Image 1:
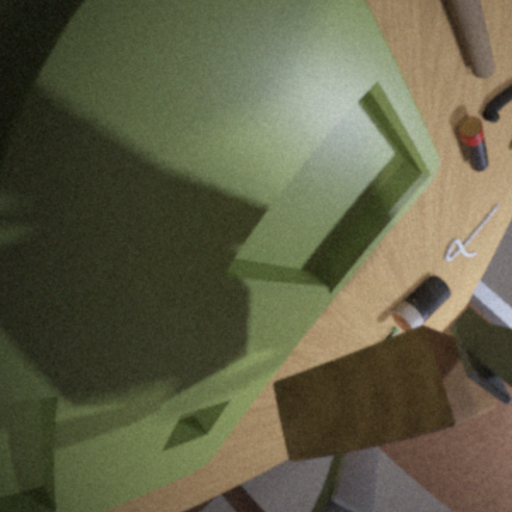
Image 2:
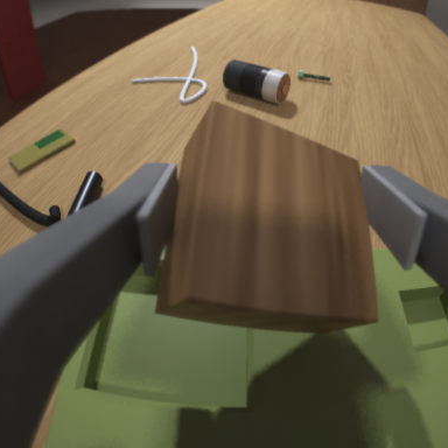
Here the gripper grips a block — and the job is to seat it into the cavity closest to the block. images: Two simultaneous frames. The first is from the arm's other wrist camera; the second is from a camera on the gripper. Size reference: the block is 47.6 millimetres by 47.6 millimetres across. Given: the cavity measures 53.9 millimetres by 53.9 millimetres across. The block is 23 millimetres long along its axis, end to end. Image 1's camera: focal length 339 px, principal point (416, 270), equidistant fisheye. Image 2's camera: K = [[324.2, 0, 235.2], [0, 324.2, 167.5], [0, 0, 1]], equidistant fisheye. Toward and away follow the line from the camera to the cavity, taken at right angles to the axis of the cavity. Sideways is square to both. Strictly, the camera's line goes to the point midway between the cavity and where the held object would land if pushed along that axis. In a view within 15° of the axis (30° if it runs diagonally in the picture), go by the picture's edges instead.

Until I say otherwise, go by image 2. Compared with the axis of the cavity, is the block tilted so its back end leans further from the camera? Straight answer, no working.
No

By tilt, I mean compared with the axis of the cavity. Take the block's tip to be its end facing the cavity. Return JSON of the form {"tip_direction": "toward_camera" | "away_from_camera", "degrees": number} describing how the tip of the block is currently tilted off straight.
{"tip_direction": "away_from_camera", "degrees": 22}

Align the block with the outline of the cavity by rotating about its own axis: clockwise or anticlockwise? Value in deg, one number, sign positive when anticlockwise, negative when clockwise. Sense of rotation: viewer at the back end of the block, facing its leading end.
-1

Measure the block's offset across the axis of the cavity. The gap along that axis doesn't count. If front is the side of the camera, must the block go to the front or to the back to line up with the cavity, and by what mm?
To the front, 7.0 mm.

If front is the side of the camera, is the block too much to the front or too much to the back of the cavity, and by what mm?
Too much to the back, 7.0 mm.

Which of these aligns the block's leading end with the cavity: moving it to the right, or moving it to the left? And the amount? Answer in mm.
Left, 28.2 mm

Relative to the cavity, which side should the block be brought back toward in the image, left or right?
Left

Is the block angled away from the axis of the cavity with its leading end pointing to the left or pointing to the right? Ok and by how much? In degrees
Left, 22°
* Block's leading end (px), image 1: (384, 363)
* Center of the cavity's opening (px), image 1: (344, 216)
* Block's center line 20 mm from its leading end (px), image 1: (402, 426)
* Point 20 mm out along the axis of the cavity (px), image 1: (394, 261)
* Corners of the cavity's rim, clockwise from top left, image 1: (374, 92), (426, 176), (330, 290), (225, 282)
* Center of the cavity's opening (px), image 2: (169, 326)
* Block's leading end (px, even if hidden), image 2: (251, 243)
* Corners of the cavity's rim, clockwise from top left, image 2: (115, 259), (248, 267), (247, 406), (80, 386)
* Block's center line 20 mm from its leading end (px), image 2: (291, 216)
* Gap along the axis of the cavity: 34.4 mm
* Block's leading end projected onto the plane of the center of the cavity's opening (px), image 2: (246, 301)
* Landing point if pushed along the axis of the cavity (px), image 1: (310, 287)
